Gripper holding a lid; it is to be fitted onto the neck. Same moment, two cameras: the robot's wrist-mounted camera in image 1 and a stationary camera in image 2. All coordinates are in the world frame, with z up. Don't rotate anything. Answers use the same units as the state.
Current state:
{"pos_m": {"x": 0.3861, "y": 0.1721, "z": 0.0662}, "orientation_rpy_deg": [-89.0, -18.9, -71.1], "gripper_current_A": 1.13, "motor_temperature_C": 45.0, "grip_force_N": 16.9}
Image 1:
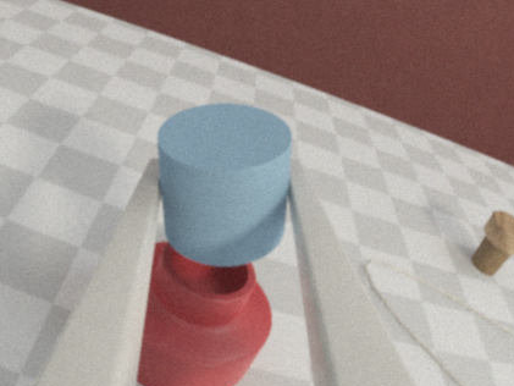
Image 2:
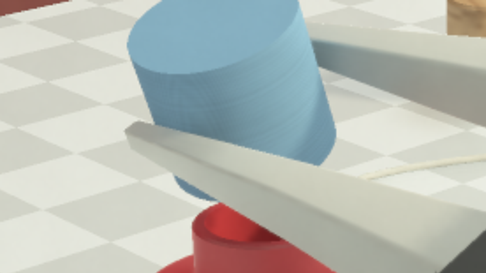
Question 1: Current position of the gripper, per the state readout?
{"x": 0.3861, "y": 0.1721, "z": 0.0662}
